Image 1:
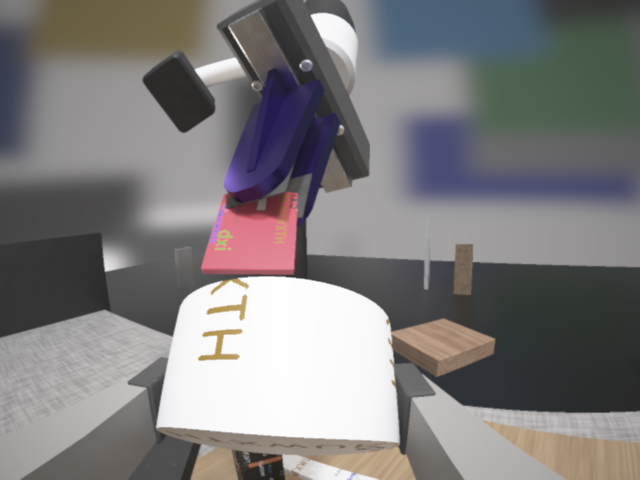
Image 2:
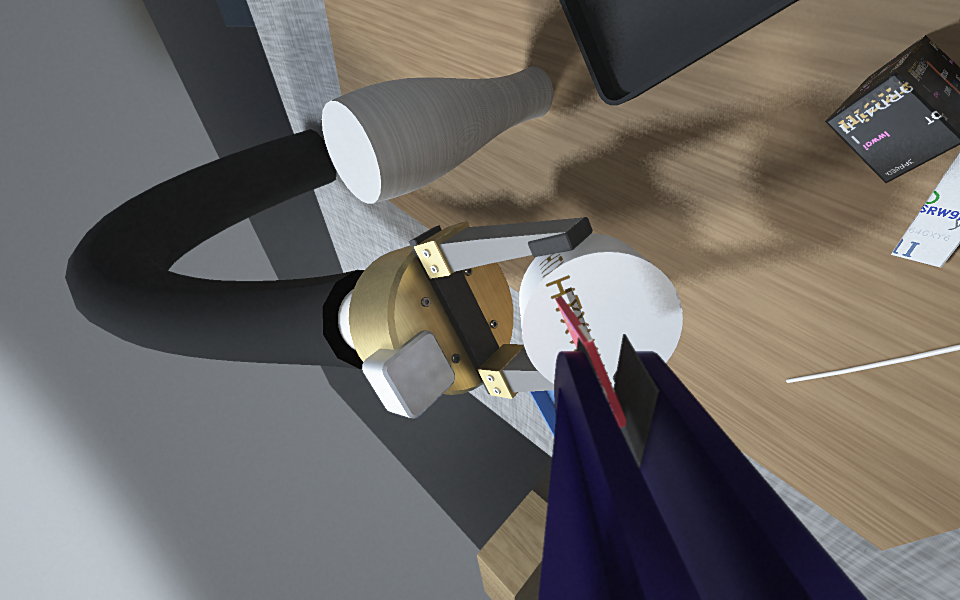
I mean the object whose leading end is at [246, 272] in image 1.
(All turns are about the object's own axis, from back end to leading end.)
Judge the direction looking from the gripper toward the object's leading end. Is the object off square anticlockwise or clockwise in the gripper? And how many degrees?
25 degrees anticlockwise

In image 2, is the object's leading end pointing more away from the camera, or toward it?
Away

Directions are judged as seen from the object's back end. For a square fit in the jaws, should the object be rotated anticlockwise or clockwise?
Clockwise

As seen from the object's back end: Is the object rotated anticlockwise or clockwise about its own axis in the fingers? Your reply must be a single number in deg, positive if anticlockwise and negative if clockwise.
25
